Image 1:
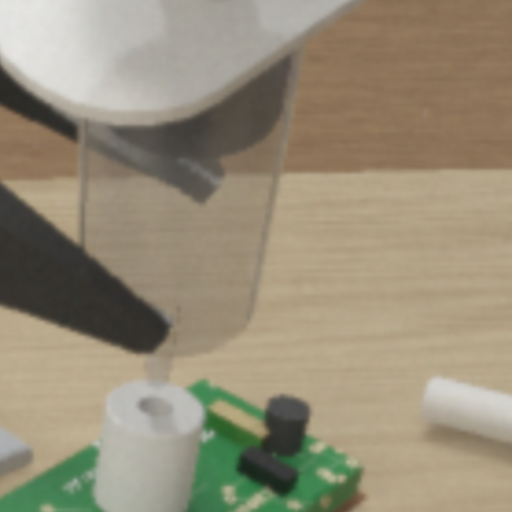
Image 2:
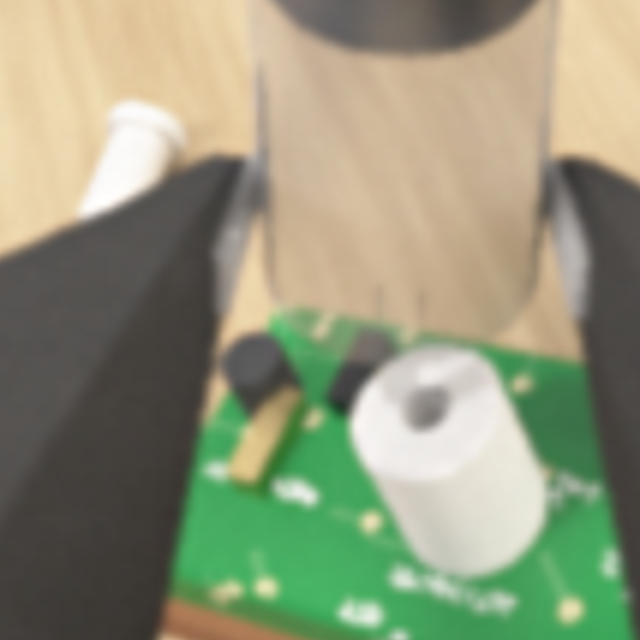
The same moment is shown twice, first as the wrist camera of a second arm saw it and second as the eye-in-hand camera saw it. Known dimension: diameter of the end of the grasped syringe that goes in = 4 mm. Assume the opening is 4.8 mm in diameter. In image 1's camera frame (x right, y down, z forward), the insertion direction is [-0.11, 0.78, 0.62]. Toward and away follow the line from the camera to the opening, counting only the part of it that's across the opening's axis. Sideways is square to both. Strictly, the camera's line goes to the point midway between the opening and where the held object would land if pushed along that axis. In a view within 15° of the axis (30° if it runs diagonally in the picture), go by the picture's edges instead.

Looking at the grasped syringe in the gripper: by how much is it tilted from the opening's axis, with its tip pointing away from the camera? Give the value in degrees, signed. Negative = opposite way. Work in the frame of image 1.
18
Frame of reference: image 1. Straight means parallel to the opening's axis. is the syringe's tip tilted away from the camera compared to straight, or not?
yes
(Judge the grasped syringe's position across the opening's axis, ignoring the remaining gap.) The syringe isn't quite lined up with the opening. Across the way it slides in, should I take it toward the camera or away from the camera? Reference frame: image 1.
toward
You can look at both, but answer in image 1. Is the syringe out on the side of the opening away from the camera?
Yes
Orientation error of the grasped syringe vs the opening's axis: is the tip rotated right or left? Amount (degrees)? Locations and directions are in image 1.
Right, 2°
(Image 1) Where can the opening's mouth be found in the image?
[155, 406]
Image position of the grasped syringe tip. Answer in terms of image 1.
[156, 378]
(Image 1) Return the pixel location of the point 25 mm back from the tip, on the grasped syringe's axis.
[171, 243]
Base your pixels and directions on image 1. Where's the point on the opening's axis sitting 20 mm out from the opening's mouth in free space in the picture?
[176, 274]
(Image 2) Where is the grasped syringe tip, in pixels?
[399, 391]
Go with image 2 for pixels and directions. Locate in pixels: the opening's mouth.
[425, 408]
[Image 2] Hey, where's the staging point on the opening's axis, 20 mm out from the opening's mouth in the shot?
[351, 259]
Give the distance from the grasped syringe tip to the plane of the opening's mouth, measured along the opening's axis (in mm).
3.6 mm
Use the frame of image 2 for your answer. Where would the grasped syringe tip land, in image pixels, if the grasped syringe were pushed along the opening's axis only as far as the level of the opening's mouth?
[412, 416]
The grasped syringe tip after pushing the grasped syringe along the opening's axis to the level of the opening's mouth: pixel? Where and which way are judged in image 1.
[153, 401]
